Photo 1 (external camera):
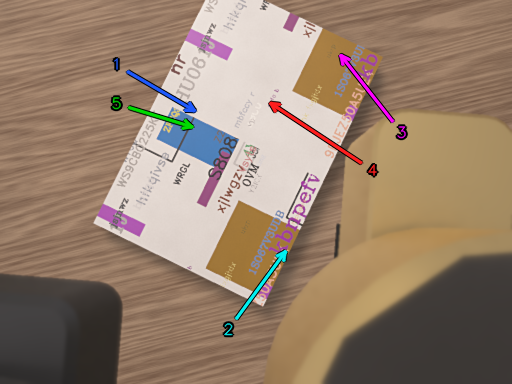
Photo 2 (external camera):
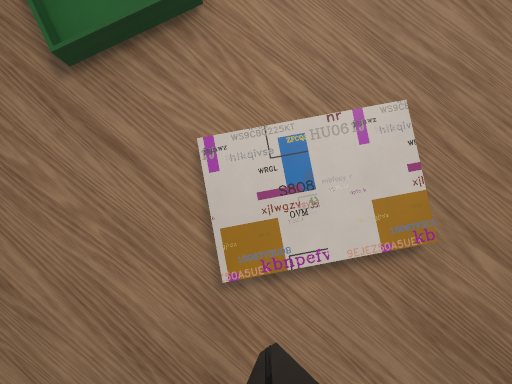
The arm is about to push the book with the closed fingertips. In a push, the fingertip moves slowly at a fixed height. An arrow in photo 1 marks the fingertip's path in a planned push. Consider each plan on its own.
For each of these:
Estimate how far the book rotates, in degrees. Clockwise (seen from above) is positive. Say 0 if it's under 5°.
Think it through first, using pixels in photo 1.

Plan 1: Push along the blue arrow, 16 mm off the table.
Center of mass: [239, 141]
Path: [128, 71] to [194, 110]
Looking along the push, its line passes 2 mm left of the center of mass.
That leaves almost no lever to turn it.
Answer: 0

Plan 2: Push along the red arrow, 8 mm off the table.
Center of mass: [239, 141]
Path: [360, 162] to [270, 103]
Looking along the push, its line passes 34 mm right of the center of mass.
Pushing on the right turns it counterclockwise.
Answer: -25

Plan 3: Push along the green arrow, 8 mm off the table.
Center of mass: [239, 141]
Path: [129, 107] to [191, 126]
The line of the push goes through the center of mass.
That leaves almost no lever to turn it.
Answer: 0
